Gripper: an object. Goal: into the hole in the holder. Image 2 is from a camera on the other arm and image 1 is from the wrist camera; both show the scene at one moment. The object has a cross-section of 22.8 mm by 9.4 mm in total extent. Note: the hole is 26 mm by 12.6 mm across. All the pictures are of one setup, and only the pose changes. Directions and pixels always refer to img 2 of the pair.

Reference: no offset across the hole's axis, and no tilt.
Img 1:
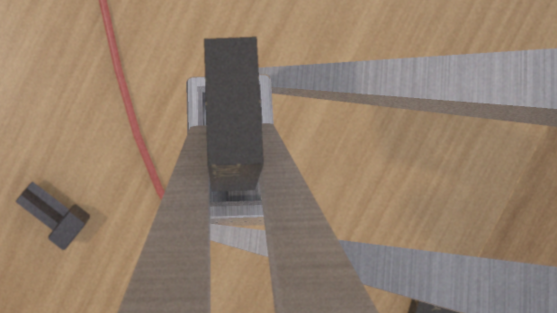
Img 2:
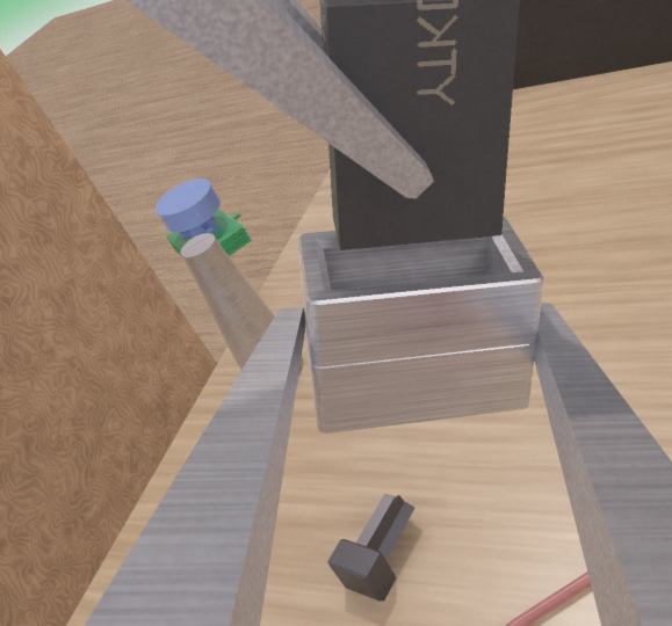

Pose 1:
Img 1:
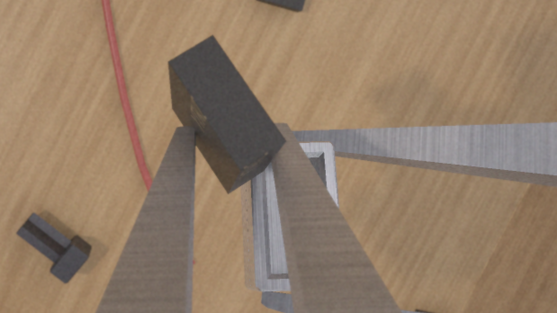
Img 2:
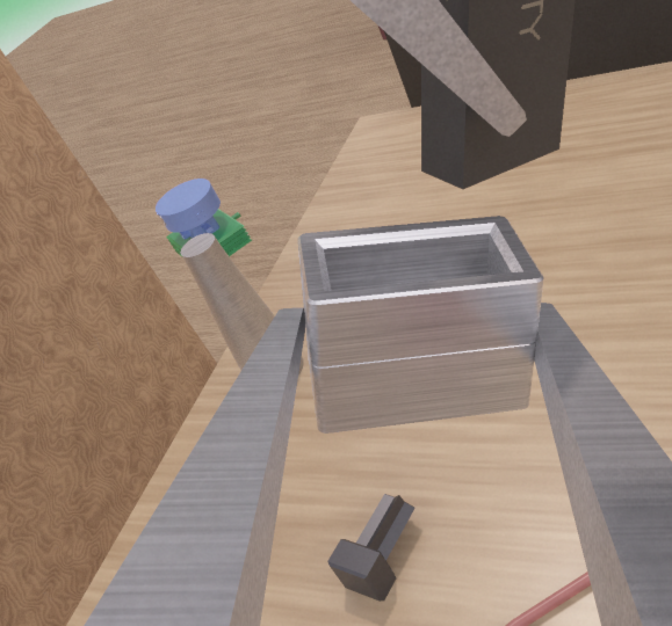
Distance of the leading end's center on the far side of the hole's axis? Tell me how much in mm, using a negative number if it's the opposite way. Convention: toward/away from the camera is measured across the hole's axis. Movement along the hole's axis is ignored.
+21.1

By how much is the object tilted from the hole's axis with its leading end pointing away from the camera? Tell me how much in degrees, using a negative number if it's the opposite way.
-0.3

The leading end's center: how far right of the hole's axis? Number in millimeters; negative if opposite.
+11.2
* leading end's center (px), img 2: (491,160)
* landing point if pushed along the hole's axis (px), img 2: (489,193)

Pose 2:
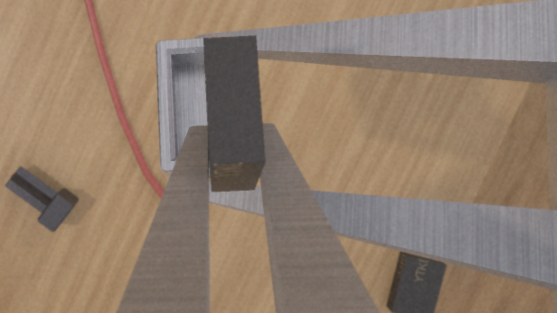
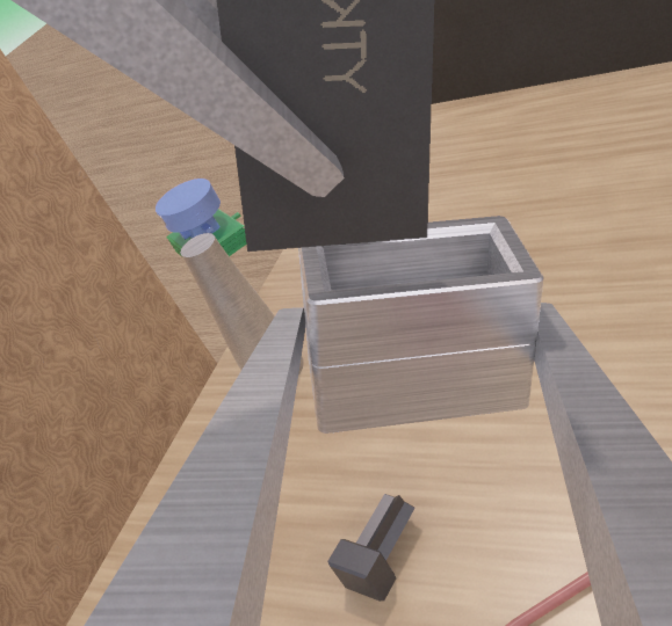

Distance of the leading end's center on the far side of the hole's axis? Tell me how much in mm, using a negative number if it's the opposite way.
-8.3

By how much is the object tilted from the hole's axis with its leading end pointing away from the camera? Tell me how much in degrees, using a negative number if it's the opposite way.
+0.6

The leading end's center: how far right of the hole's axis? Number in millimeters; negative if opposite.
-11.0
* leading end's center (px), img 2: (335,227)
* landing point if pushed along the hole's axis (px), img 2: (338,287)
